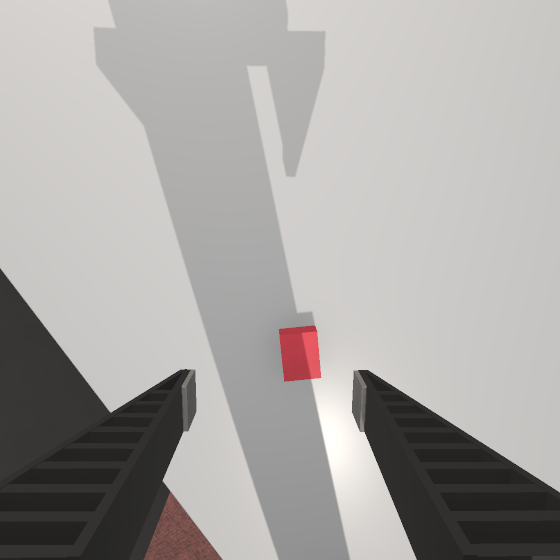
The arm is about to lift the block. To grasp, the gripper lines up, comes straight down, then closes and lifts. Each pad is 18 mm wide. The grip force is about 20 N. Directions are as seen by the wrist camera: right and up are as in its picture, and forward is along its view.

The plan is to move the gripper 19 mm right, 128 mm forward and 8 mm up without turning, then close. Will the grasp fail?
No.
